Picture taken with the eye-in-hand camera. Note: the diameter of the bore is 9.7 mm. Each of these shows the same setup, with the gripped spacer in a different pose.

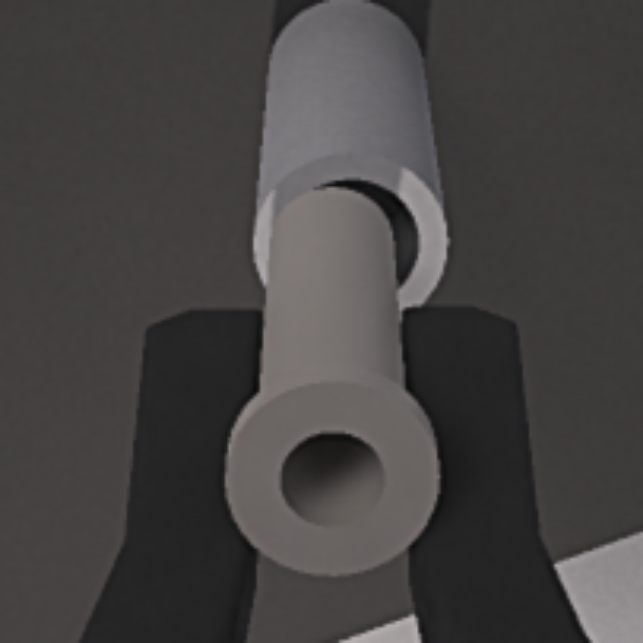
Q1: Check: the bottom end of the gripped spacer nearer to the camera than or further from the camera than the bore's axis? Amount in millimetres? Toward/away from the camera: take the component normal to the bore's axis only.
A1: 0.0 mm

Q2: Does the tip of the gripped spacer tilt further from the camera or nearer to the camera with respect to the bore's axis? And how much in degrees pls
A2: 0°

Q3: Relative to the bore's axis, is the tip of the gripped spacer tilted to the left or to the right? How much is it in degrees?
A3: 0°
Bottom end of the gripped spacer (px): (331, 245)
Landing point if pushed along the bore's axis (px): (331, 244)
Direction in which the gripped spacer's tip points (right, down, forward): [-0.04, -0.22, 0.97]

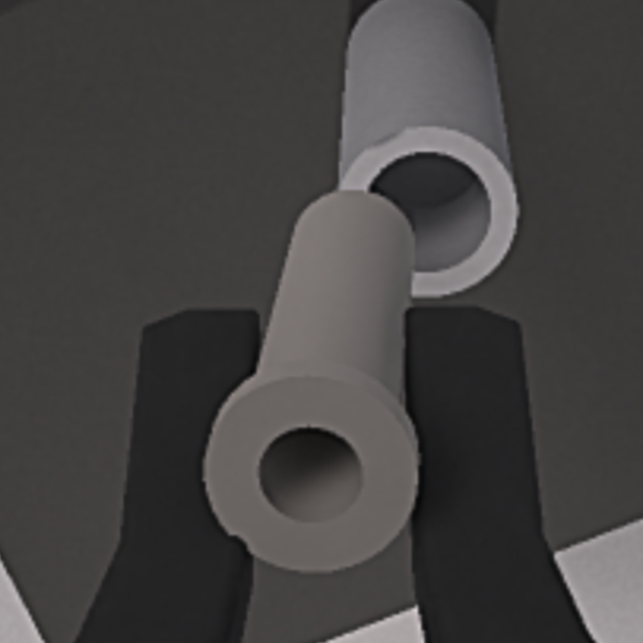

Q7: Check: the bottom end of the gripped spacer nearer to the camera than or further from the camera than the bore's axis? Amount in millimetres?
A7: 1.5 mm nearer

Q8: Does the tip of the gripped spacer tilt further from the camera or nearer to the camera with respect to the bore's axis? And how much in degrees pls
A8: 1° further

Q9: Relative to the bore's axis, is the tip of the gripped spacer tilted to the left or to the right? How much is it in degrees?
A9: 3° right
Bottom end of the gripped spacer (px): (353, 248)
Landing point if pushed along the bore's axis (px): (356, 193)
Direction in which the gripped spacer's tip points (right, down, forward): [0.05, -0.21, 0.98]

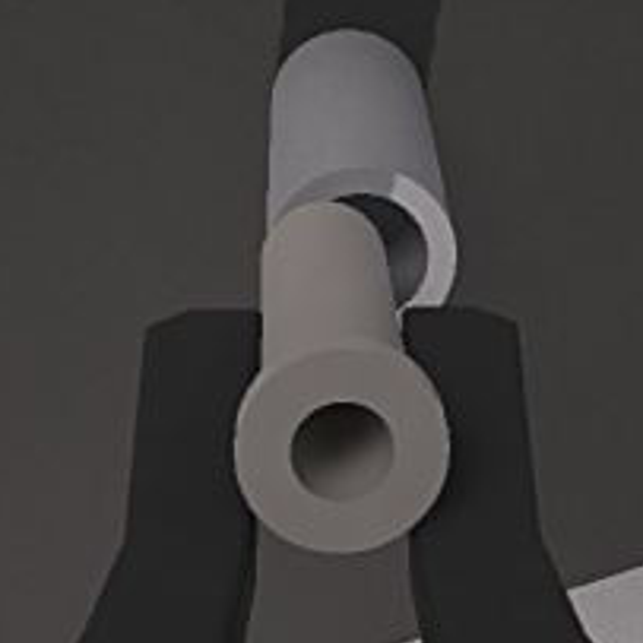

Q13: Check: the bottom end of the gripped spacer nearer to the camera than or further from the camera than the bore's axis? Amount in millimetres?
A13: 1.0 mm nearer

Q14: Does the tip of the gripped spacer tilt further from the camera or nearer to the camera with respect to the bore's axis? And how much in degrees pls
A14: 3° further

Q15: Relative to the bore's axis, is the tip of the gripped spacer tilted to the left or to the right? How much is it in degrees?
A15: 1° left
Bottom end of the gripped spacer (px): (323, 261)
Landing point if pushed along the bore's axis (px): (322, 246)
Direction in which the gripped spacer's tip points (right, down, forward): [-0.07, -0.14, 0.99]

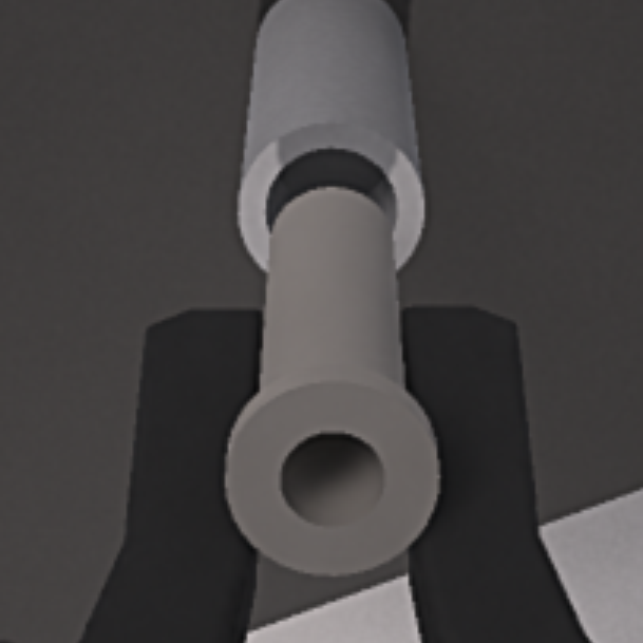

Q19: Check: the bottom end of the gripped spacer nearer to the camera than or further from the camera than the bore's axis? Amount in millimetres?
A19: 0.0 mm

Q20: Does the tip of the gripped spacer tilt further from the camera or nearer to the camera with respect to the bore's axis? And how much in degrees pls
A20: 0°

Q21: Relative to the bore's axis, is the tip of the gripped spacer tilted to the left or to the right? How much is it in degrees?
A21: 0°
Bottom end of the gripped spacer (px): (331, 245)
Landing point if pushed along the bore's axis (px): (331, 210)
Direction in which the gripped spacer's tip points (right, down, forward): [-0.04, -0.22, 0.97]

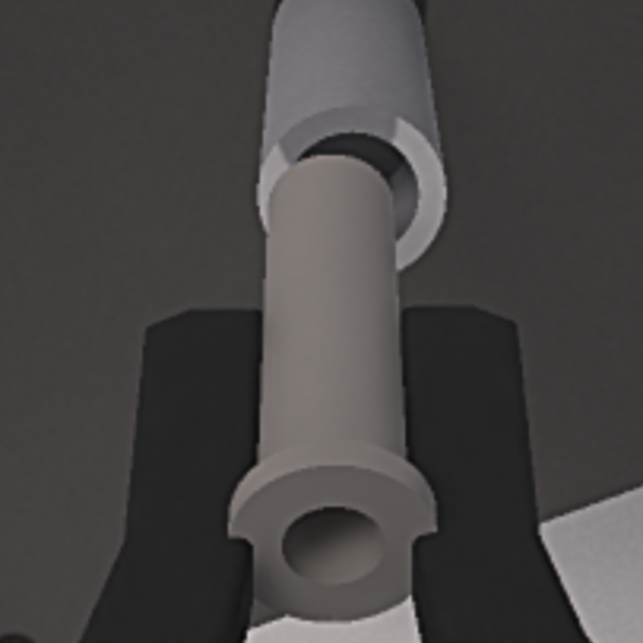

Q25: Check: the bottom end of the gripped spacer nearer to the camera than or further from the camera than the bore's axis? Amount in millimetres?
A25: 1.4 mm nearer

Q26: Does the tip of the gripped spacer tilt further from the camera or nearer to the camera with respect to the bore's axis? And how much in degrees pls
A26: 14° nearer

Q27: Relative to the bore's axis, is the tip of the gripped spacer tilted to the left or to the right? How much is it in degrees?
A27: 0°
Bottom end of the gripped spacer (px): (330, 206)
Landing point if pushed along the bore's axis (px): (330, 177)
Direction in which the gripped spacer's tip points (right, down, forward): [-0.04, -0.45, 0.89]

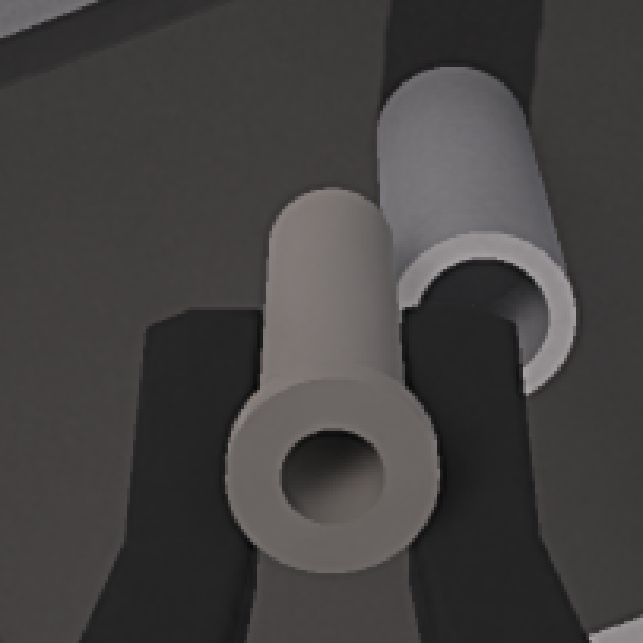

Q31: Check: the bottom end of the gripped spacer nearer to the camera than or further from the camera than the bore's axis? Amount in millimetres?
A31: 7.8 mm nearer

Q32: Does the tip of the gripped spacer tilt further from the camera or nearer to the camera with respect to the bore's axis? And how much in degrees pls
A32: 0°

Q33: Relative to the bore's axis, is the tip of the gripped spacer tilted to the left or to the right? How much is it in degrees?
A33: 0°
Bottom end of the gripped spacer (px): (331, 247)
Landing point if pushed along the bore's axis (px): (331, 232)
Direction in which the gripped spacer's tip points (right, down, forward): [-0.04, -0.22, 0.98]

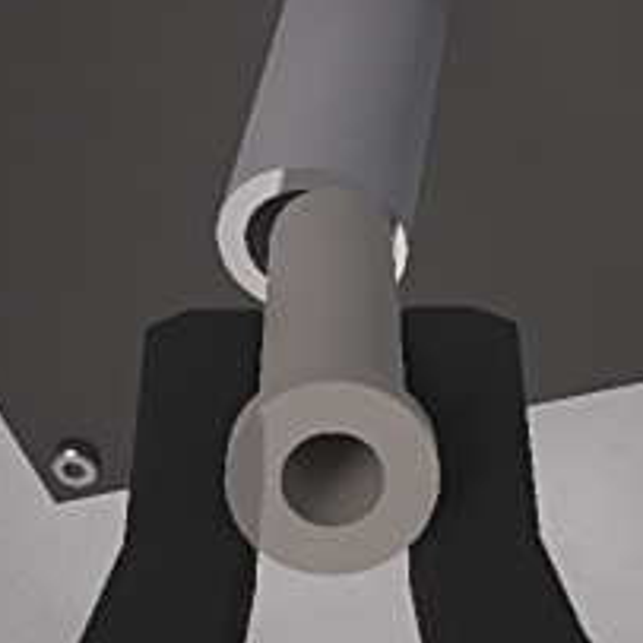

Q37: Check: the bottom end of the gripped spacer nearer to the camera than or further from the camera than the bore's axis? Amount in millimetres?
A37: 1.6 mm nearer

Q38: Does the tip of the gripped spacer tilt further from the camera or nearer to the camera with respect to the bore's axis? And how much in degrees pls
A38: 18° further

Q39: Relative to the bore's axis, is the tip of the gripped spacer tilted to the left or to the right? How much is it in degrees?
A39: 5° left
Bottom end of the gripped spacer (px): (331, 245)
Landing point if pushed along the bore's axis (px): (334, 231)
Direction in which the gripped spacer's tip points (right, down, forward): [-0.04, -0.22, 0.97]

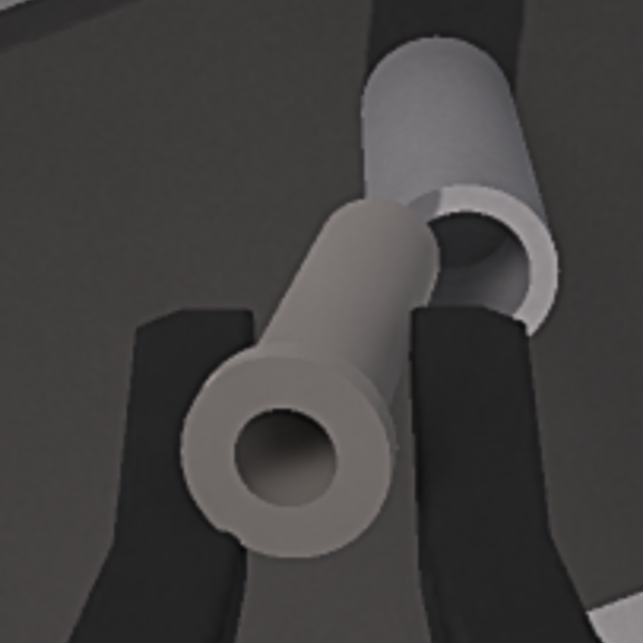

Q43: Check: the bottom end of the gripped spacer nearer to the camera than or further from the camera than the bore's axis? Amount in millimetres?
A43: 3.5 mm nearer

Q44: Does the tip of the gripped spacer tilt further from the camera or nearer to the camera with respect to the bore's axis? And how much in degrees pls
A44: 4° further

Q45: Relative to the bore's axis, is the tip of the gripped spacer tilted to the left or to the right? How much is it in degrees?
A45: 10° right
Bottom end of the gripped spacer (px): (377, 257)
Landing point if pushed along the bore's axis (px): (376, 238)
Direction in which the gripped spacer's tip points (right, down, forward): [0.15, -0.16, 0.98]
